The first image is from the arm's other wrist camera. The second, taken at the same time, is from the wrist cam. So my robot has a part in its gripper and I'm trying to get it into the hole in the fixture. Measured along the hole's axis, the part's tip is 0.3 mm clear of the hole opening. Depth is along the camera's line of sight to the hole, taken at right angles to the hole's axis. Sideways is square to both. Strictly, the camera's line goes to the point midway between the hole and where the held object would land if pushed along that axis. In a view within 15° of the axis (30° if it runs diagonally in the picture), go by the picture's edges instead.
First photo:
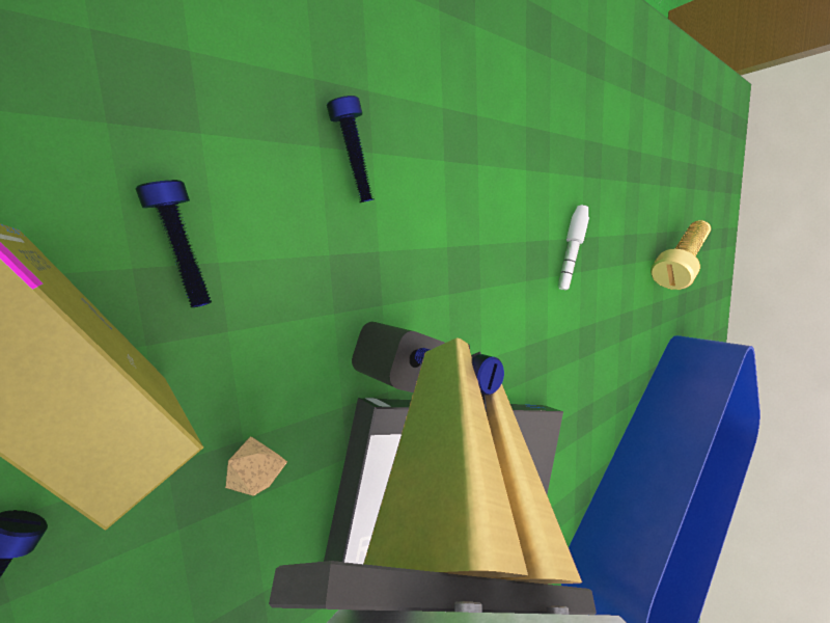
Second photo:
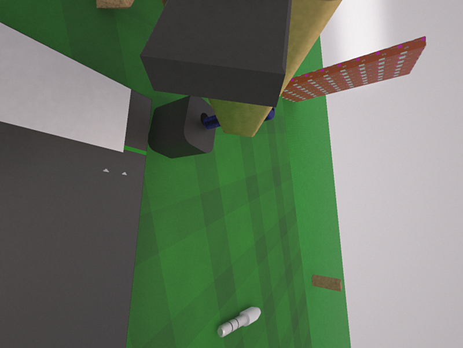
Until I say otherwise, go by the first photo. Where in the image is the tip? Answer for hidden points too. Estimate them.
(421, 355)

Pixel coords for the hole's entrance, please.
(416, 358)

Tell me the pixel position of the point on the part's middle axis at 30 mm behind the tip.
(482, 373)

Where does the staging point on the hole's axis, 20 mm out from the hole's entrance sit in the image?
(456, 371)

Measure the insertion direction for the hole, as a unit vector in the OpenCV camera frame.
[-0.63, -0.11, 0.77]

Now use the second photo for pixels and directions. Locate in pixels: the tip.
(207, 123)

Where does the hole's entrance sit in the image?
(205, 119)

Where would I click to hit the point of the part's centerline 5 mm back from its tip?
(214, 121)

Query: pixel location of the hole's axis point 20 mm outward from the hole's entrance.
(239, 110)

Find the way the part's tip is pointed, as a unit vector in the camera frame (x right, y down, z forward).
[-0.84, 0.10, 0.54]

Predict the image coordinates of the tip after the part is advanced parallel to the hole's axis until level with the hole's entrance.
(206, 123)

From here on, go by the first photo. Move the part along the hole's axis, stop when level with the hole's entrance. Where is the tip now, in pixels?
(420, 355)

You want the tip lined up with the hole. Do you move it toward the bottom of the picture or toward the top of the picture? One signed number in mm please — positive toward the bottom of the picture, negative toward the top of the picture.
2

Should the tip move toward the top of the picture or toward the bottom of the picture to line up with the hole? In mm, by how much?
down, 2 mm

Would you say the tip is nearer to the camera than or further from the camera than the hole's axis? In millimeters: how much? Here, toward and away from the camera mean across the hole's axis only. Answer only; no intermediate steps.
further, 2 mm

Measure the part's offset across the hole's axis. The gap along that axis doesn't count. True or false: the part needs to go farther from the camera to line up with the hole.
False
